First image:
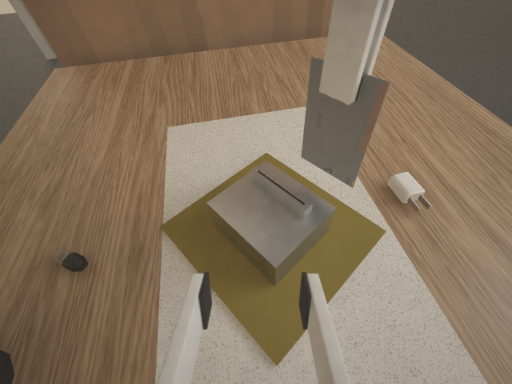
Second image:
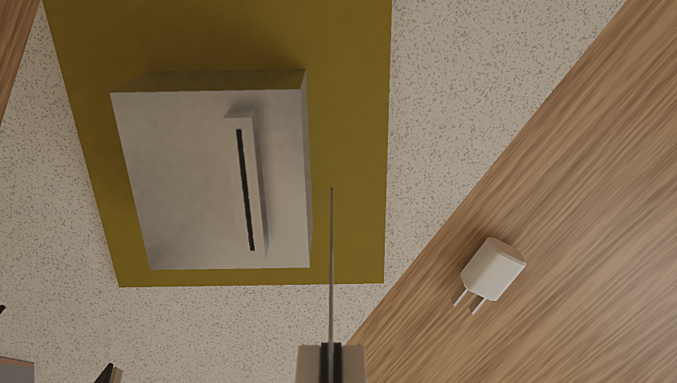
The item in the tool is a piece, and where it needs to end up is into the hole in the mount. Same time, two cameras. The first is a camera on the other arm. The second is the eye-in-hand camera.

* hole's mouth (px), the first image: (279, 186)
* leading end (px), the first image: (325, 171)
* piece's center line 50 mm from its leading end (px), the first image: (336, 120)
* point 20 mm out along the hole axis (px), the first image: (280, 169)
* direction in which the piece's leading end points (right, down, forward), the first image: [0.05, 0.65, 0.76]
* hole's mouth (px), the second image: (245, 193)
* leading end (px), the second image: (332, 246)
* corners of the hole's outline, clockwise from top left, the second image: (235, 130), (241, 129), (254, 250), (249, 250)
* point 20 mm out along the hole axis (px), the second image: (236, 217)
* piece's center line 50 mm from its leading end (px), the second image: (331, 327)
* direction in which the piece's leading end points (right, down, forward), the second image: [-0.01, -0.41, 0.91]
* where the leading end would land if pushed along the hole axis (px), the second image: (332, 236)
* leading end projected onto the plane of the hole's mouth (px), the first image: (324, 177)
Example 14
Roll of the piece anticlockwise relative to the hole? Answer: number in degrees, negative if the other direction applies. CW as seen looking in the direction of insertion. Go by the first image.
-1
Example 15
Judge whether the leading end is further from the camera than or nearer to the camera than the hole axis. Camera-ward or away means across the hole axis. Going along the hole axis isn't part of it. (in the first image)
further
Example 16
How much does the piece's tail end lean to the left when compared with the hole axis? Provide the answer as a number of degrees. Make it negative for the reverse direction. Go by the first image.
1
